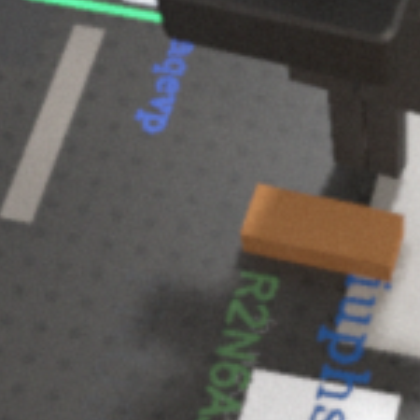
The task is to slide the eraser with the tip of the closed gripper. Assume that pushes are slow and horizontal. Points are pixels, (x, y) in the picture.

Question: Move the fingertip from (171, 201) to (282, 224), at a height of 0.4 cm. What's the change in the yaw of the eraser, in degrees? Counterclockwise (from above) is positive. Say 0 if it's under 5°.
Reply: 0
